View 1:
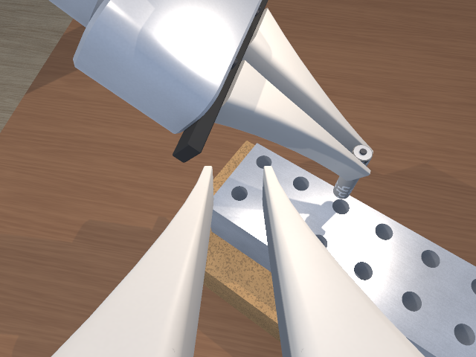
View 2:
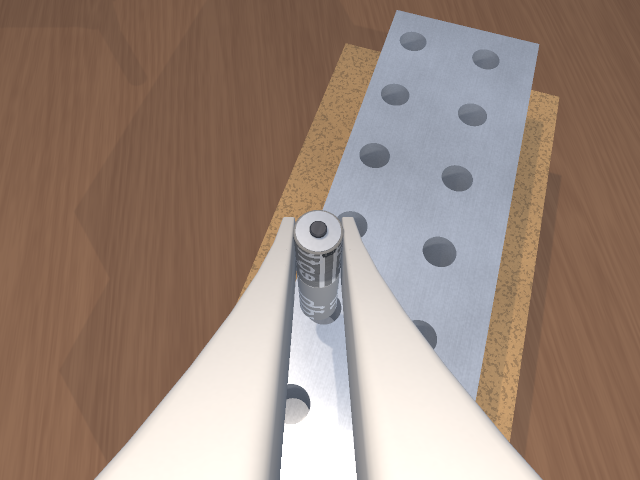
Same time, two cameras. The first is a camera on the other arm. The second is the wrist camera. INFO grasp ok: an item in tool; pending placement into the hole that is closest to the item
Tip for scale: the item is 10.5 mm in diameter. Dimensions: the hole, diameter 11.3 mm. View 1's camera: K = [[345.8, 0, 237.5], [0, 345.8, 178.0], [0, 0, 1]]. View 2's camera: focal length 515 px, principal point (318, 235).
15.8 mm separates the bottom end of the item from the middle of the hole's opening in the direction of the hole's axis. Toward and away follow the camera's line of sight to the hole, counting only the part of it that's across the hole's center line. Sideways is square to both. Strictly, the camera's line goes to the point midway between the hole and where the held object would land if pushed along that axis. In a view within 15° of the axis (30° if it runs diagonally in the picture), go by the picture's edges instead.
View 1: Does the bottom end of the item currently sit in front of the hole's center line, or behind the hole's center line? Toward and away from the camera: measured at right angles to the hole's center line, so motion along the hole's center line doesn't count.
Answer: behind
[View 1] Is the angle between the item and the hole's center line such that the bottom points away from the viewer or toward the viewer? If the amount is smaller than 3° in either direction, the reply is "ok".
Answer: ok
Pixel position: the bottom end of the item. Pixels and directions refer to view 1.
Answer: (341, 191)
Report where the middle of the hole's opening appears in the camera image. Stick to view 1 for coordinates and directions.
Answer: (340, 206)
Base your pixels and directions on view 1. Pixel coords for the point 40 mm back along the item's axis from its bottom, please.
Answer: (360, 156)
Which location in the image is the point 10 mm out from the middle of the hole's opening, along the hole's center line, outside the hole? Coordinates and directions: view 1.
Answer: (344, 200)
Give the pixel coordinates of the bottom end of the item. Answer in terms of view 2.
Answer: (318, 302)
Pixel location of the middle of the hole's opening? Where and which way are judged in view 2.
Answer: (323, 307)
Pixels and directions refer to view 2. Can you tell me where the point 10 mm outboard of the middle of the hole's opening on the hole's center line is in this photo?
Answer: (324, 296)
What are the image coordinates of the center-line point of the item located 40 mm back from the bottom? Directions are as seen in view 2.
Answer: (318, 239)
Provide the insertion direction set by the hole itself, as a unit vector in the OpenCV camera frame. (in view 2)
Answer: [-0.02, 0.45, 0.89]
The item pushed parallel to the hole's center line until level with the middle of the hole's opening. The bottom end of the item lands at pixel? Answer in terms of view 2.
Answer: (317, 319)
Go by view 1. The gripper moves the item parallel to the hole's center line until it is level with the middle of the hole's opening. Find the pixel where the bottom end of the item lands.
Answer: (335, 202)
